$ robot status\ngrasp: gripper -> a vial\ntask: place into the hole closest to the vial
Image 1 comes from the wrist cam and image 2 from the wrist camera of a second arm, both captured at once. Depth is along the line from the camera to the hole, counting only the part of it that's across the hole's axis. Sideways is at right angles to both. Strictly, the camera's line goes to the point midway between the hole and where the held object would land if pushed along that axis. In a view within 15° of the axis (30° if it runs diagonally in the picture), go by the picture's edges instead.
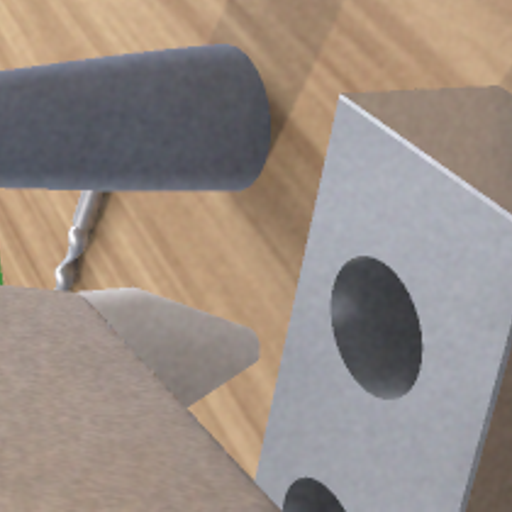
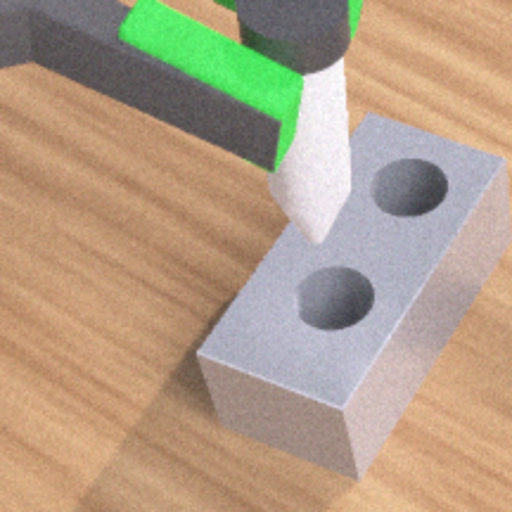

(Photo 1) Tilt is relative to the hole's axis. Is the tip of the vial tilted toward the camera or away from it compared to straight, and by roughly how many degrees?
Toward the camera, 5°
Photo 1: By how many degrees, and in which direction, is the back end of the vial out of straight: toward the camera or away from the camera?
5°, away from the camera
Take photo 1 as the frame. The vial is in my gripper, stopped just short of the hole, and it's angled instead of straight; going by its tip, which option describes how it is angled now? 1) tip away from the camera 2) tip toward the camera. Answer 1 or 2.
2
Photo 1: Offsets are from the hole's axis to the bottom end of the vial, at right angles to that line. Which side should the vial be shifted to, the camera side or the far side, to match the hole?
The far side, 1 mm.
